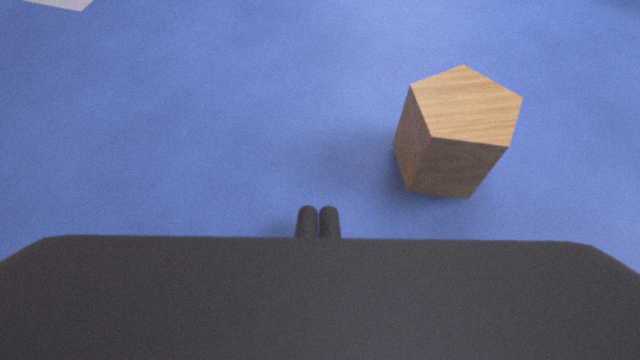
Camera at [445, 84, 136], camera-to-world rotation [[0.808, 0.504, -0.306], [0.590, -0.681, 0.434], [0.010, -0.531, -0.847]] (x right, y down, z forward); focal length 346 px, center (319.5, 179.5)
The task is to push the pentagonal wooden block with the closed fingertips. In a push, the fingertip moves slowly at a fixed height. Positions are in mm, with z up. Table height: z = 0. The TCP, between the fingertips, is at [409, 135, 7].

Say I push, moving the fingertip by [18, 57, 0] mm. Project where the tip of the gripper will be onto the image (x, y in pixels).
[421, 148]

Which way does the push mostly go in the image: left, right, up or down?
right

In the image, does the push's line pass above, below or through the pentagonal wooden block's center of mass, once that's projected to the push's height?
Above it

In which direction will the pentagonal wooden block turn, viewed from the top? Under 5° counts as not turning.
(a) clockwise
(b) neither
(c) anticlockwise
a
